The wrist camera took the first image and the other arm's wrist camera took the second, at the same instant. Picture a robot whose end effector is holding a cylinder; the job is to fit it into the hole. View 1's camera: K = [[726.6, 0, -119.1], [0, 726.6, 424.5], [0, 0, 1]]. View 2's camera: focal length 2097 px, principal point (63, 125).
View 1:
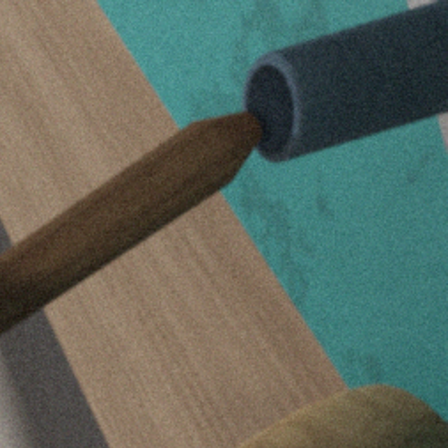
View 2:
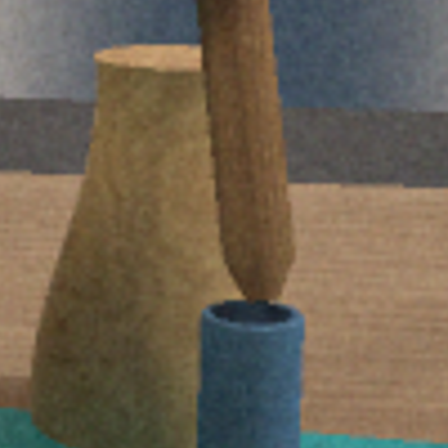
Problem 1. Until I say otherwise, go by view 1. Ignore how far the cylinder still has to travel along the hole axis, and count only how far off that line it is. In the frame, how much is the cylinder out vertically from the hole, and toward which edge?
1.3 mm, toward the bottom edge
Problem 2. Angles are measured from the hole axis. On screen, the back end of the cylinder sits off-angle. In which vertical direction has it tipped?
Down
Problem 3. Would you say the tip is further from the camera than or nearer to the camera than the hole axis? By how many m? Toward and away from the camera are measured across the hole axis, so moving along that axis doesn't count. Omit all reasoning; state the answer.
Further, 0.0031 m
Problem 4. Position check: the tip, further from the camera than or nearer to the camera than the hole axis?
Further
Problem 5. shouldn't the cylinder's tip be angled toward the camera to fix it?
no
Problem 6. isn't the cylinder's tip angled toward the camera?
yes
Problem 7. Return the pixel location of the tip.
(251, 125)
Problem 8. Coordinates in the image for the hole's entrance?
(268, 110)
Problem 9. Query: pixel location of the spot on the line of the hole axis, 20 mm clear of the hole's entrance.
(125, 153)
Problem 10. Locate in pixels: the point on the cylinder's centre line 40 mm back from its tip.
(8, 290)
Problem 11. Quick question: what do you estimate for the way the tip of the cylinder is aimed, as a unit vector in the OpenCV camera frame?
[0.82, -0.54, -0.21]
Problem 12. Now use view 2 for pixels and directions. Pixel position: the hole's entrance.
(252, 312)
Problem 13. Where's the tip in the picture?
(263, 301)
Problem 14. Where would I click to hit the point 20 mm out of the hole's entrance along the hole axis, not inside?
(257, 171)
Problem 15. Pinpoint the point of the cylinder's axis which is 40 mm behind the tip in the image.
(234, 19)
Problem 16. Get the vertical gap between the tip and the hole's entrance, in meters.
0.0009 m
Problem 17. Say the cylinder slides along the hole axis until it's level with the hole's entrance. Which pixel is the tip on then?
(263, 307)
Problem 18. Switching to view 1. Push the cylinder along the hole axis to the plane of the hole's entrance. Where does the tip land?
(258, 123)
